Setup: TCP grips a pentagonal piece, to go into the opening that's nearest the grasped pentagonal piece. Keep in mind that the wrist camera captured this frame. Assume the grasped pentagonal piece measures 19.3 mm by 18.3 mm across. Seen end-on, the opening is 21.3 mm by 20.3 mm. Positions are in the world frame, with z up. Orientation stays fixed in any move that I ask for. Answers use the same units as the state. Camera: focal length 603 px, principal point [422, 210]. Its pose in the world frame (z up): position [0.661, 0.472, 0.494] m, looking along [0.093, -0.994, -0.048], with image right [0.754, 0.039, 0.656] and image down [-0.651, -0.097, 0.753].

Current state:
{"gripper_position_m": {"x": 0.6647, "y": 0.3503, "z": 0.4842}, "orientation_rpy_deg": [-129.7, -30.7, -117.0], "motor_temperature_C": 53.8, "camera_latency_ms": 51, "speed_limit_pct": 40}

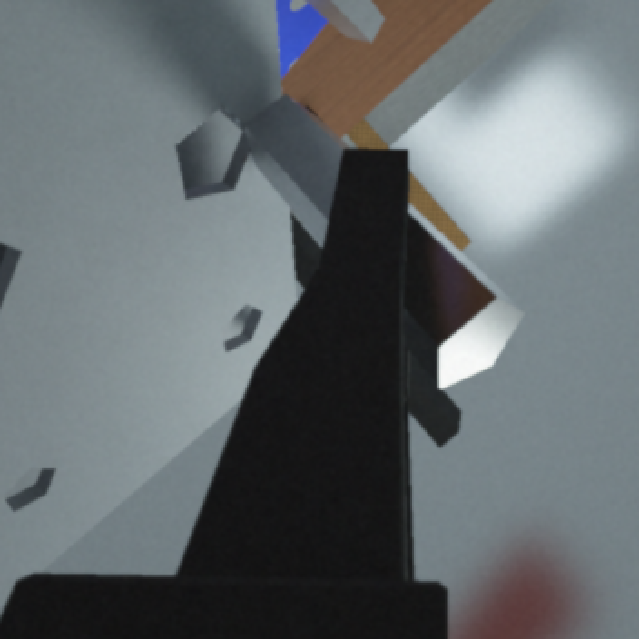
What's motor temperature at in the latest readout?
53.8 C
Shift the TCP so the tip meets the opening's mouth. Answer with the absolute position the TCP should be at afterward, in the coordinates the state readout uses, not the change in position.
{"x": 0.6504, "y": 0.3594, "z": 0.4817}
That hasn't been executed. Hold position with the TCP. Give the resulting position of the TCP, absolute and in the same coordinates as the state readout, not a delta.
{"x": 0.6647, "y": 0.3503, "z": 0.4842}
